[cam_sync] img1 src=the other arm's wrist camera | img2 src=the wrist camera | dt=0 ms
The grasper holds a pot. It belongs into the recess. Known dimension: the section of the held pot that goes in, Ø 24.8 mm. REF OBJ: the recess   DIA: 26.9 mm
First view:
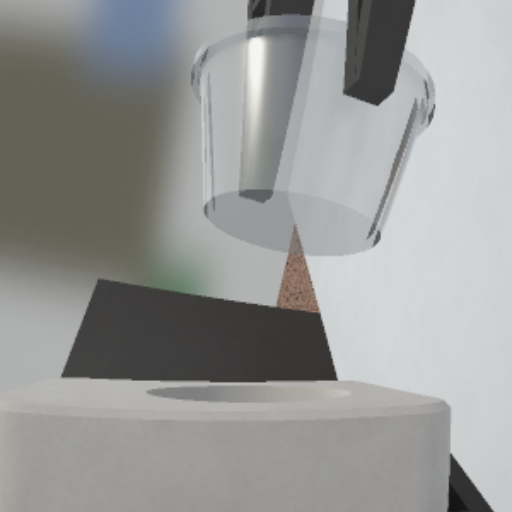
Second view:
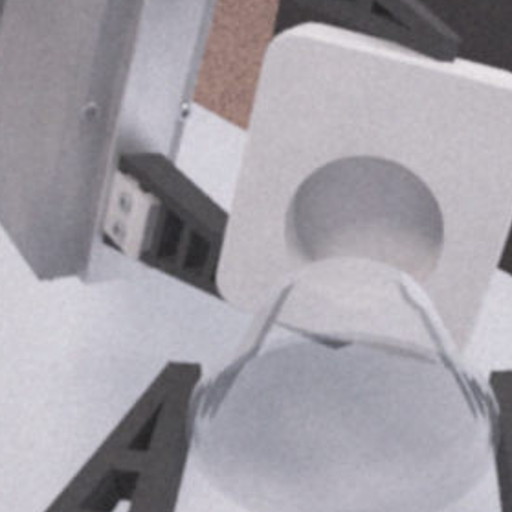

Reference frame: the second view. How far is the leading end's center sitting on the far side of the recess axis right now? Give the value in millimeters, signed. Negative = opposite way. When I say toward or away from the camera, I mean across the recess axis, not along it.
+6
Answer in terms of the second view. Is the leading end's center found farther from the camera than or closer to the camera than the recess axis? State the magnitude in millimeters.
Farther, 6 mm
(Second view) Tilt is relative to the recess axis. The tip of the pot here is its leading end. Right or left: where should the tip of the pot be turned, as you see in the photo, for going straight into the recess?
right
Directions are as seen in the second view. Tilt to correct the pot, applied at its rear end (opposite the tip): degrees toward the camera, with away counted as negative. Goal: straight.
12°
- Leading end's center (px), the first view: (291, 226)
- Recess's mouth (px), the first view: (248, 393)
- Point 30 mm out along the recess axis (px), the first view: (249, 171)
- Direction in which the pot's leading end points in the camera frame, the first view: [-0.23, 0.89, -0.39]
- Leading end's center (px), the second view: (346, 328)
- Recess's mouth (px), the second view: (363, 233)
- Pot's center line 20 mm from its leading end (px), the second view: (342, 435)
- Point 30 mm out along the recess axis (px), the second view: (341, 312)
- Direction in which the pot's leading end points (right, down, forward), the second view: [0.11, -0.38, 0.92]
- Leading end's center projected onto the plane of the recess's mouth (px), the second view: (362, 267)
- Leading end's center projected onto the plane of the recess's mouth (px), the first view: (291, 391)
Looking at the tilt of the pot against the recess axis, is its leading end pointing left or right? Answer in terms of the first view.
Left
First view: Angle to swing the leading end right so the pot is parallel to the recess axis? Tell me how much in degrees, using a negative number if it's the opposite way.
+10
